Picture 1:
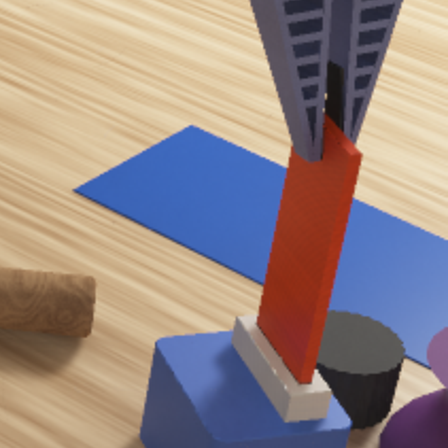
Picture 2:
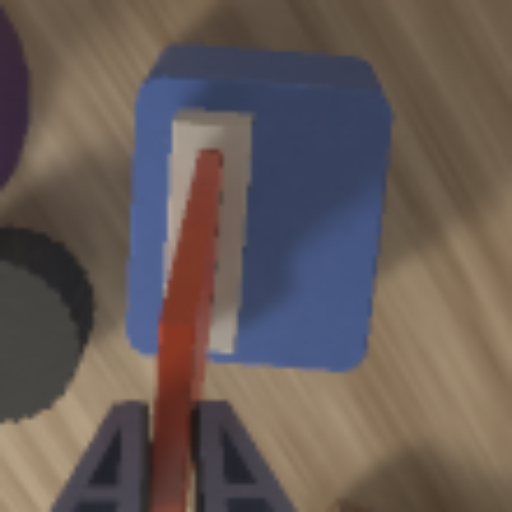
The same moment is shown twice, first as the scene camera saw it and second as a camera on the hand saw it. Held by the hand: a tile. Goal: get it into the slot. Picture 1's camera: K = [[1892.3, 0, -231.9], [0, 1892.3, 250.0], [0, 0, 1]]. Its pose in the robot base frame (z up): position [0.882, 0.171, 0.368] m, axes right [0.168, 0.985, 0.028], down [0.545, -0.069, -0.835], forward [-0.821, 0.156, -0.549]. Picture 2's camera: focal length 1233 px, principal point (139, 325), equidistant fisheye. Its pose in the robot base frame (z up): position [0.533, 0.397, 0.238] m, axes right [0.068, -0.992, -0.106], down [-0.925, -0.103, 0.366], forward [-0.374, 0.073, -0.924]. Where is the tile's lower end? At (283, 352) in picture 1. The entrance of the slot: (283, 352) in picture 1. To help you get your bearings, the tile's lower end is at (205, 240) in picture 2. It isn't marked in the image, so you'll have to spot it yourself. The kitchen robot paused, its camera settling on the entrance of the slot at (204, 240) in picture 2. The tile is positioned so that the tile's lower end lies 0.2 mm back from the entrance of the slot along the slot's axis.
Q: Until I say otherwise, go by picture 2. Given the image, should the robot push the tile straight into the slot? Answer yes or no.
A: Yes. It's lined up and straight, so push it straight in.
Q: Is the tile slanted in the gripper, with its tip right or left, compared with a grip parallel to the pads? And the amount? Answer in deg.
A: 4.8° right
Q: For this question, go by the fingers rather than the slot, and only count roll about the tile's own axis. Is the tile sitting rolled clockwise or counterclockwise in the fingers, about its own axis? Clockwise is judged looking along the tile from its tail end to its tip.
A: Clockwise
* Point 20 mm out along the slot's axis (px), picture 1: (295, 296)
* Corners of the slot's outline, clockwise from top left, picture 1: (255, 322), (268, 321), (312, 383), (298, 384)
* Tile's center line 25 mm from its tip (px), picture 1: (298, 281)
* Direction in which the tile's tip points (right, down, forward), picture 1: [-0.02, 0.84, 0.55]
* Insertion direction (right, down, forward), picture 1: [-0.03, 0.84, 0.55]
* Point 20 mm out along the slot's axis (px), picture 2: (197, 281)
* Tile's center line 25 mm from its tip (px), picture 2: (196, 293)
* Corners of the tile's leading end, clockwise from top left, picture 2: (198, 149), (222, 150), (210, 327), (188, 325)
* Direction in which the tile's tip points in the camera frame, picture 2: [0.10, -0.37, 0.92]
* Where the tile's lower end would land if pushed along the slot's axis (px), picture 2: (205, 240)
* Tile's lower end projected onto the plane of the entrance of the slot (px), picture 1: (283, 352)
